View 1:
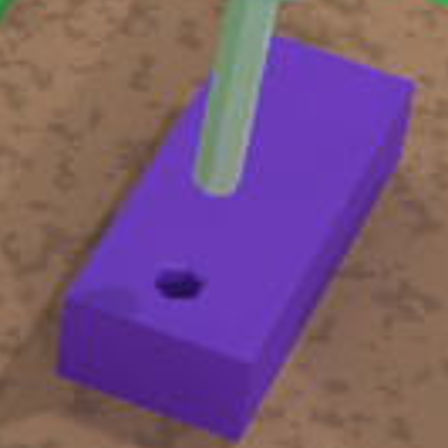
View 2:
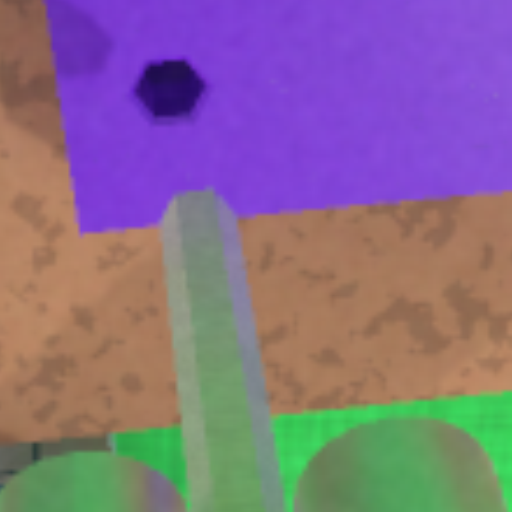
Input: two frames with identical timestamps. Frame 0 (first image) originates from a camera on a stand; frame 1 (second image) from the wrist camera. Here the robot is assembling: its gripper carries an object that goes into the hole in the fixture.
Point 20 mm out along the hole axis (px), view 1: (195, 168)
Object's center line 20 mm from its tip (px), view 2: (218, 363)
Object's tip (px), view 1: (215, 182)
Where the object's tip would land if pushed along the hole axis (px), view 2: (183, 116)
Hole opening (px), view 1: (178, 280)
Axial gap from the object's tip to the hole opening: 18.0 mm
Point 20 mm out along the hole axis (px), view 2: (184, 201)
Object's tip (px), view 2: (197, 215)
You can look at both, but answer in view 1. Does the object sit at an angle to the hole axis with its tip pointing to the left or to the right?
Left
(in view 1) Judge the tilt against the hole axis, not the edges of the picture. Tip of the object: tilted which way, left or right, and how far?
2.2° to the left
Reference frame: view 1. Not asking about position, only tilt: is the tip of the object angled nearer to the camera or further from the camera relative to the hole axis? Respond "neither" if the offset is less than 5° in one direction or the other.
neither
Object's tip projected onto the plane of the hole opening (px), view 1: (199, 283)
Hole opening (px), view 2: (170, 91)
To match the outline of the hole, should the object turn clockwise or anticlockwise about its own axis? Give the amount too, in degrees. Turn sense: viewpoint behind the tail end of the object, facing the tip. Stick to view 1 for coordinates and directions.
0.7° clockwise
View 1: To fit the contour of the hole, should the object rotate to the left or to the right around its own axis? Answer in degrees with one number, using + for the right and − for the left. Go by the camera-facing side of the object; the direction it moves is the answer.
-0.7
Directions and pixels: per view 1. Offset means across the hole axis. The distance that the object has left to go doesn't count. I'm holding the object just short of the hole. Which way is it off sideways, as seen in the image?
Right.
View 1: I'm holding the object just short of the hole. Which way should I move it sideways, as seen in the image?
Left.
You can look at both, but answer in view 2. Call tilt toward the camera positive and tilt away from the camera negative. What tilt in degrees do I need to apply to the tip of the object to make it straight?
-2.2°
